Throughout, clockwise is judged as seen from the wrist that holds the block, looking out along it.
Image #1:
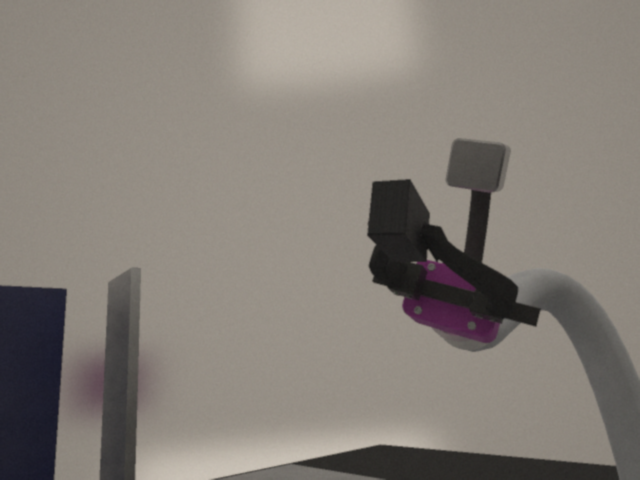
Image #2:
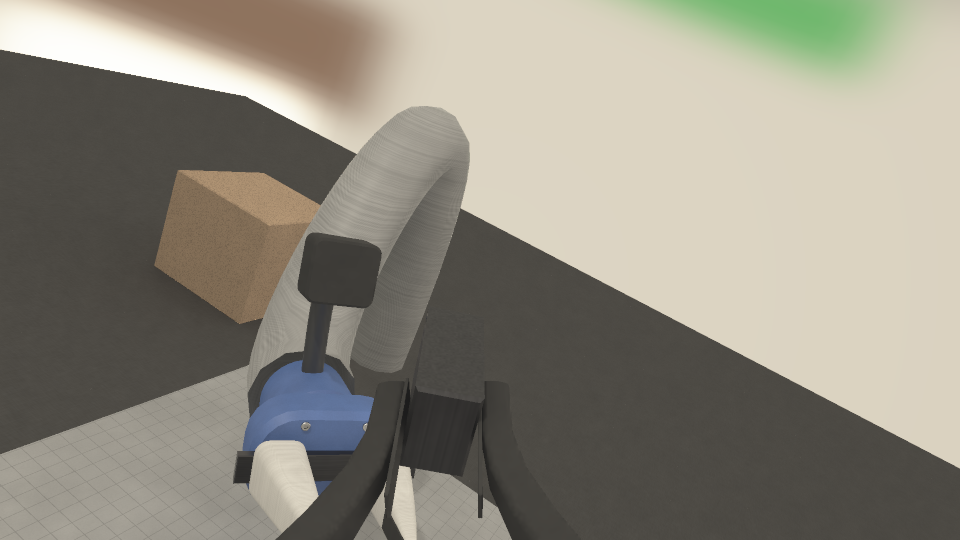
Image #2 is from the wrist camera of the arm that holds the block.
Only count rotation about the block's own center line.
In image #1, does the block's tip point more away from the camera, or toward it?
toward

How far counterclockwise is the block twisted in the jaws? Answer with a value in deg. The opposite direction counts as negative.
-13
